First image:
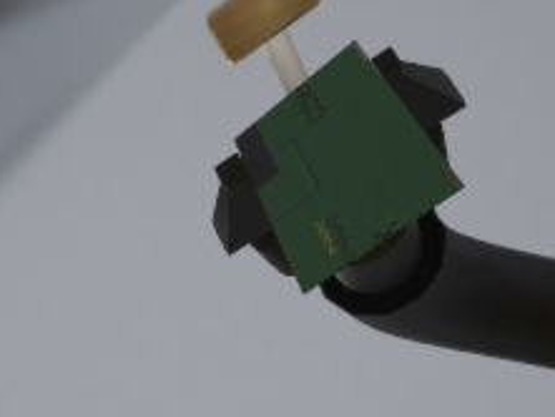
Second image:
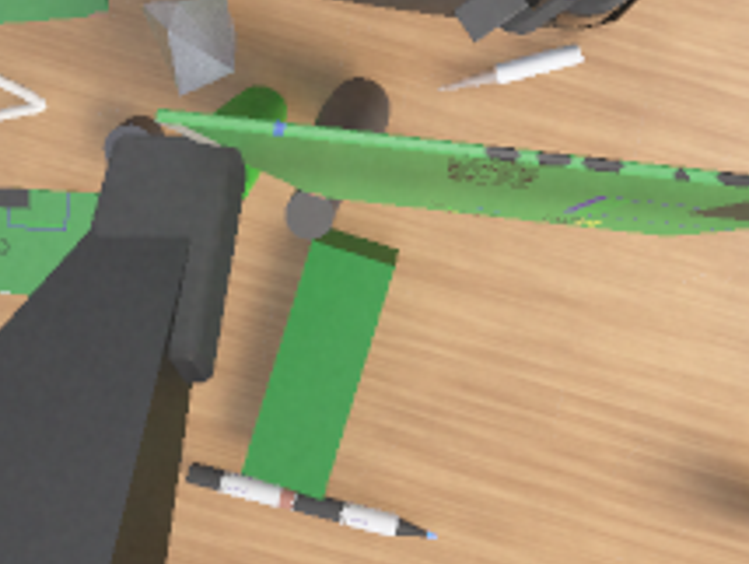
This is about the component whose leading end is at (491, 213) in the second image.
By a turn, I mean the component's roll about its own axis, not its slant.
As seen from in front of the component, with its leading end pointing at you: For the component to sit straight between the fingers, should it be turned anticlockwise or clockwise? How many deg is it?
Clockwise, 6°

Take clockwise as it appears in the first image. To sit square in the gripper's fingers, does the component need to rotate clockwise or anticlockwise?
Clockwise
